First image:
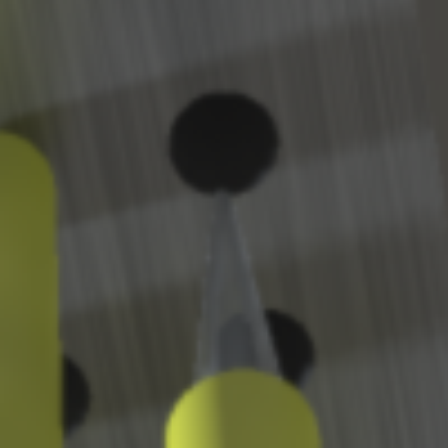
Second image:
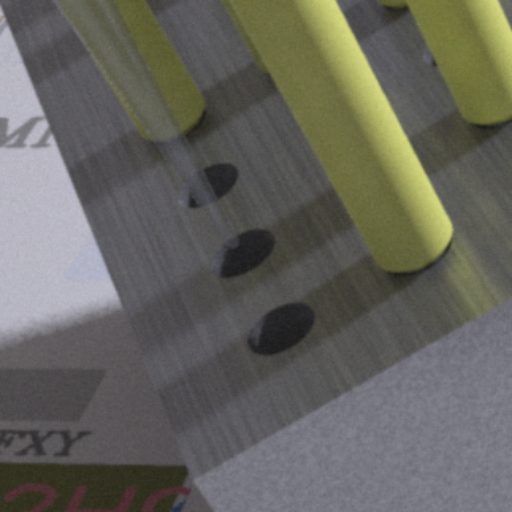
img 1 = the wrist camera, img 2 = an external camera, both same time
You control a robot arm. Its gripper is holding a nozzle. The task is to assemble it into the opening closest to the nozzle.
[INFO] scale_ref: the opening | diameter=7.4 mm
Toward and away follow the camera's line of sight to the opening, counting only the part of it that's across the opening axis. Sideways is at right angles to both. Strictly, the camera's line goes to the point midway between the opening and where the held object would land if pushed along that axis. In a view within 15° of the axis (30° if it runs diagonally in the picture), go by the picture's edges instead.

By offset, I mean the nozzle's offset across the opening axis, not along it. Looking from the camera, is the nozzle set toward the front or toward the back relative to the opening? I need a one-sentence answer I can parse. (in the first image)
It is set toward the front.
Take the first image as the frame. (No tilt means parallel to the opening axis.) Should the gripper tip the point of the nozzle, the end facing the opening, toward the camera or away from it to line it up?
Toward the camera
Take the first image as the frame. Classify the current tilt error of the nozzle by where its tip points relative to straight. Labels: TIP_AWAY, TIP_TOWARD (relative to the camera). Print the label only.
TIP_AWAY
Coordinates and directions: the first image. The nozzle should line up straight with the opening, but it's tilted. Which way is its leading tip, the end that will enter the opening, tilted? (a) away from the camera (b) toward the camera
a
